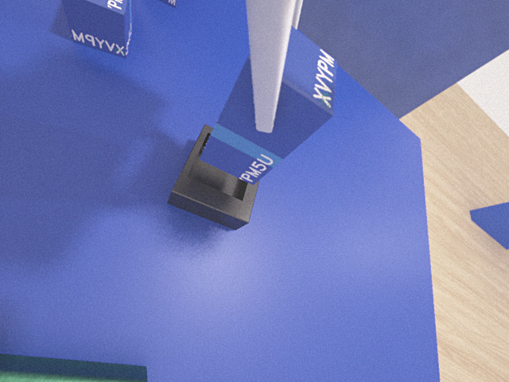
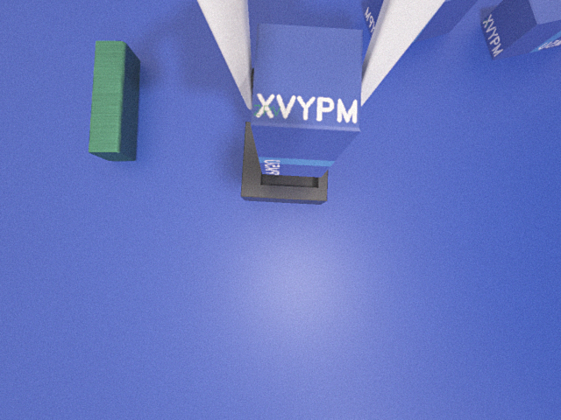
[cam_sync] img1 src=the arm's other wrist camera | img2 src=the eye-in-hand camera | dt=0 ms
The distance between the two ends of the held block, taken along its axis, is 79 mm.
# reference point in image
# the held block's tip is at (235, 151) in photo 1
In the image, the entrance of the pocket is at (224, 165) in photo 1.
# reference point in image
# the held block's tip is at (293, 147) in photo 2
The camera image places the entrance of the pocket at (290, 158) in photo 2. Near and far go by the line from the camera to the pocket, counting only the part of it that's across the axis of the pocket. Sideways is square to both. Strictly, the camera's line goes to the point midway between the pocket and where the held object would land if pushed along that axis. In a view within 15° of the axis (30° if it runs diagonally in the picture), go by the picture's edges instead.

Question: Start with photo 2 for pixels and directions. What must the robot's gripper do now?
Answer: It's lined up and straight, so guide it straight in.
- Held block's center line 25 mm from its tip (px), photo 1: (249, 131)
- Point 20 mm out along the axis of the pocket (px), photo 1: (233, 153)
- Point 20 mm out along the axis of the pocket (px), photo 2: (292, 149)
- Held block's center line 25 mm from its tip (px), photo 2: (296, 133)
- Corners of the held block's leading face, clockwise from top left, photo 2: (266, 119), (321, 122), (319, 176), (263, 173)
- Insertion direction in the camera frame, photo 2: [-0.02, 0.09, 1.00]
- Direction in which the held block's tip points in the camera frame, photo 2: [-0.02, 0.09, 1.00]
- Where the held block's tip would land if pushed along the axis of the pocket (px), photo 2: (290, 157)
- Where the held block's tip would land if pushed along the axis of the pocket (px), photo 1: (224, 165)
